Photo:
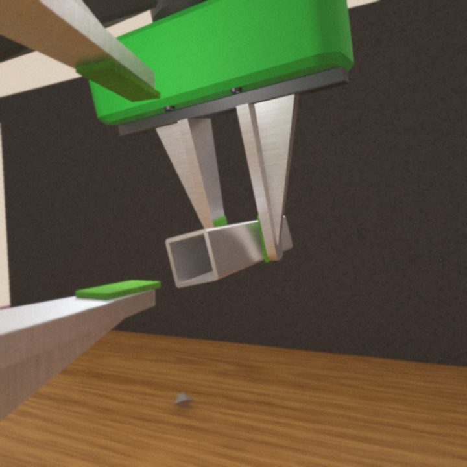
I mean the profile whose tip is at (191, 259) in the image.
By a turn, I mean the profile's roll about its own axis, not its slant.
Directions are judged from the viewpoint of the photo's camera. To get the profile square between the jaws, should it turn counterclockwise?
no
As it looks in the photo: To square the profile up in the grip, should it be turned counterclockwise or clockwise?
clockwise
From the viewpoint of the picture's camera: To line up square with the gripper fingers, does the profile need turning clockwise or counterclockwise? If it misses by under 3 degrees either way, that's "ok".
clockwise
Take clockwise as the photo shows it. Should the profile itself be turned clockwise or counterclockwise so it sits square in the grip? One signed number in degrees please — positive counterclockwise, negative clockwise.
-8
